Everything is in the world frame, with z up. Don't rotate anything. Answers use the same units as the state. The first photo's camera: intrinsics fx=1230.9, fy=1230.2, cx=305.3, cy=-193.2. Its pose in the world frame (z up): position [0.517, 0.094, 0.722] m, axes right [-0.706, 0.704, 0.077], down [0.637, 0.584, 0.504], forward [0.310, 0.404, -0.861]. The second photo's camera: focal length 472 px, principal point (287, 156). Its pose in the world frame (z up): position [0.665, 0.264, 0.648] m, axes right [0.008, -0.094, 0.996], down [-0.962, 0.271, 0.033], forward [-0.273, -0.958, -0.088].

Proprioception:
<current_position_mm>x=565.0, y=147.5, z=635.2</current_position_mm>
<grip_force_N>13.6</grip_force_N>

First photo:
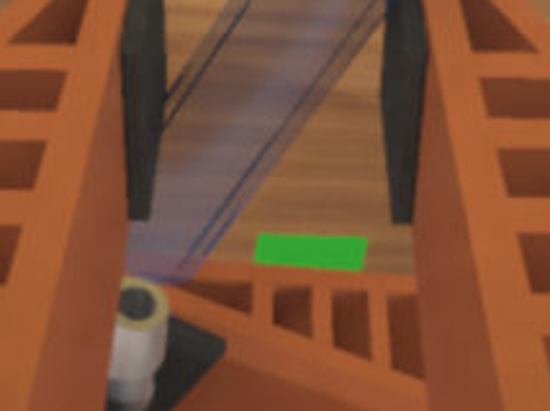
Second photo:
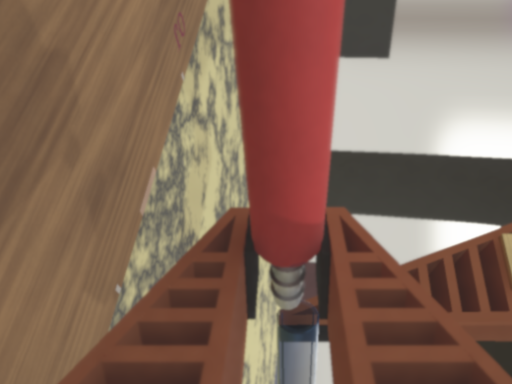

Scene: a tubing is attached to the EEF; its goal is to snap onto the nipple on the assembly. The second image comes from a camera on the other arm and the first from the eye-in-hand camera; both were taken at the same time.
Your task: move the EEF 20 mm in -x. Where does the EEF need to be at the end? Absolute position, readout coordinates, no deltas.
x=545.0, y=147.5, z=635.2
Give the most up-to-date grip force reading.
13.6 N
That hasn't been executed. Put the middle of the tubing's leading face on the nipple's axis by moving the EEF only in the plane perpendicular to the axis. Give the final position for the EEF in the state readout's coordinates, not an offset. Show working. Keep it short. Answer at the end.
Now at x=565.0, y=147.5, z=635.2
Move by x=-0.6, y=1.2, z=-2.6
x: 565.0 - 0.6 = 564.4
y: 147.5 + 1.2 = 148.7
z: 635.2 - 2.6 = 632.6
=> x=564.4, y=148.7, z=632.6
